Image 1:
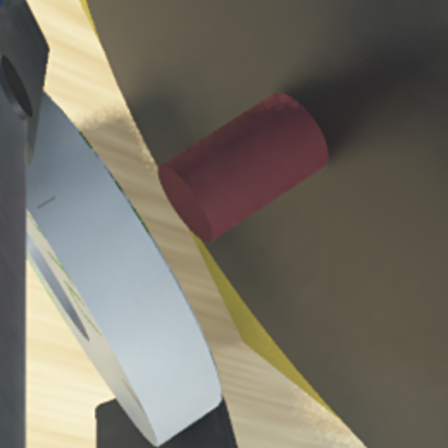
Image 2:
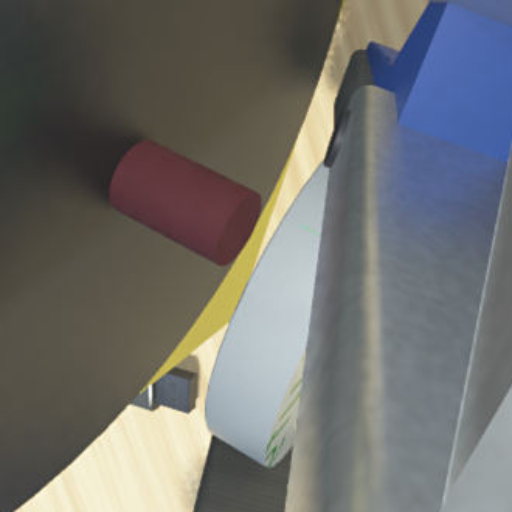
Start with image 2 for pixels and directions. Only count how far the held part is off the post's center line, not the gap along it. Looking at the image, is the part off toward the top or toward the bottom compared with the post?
It's off toward the bottom of the image.

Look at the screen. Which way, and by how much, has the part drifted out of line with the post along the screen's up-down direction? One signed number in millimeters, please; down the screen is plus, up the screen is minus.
+2.0 mm

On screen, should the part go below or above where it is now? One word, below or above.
above

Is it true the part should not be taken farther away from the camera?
Yes

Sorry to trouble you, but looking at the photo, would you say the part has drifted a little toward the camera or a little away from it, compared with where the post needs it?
away

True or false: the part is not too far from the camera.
False
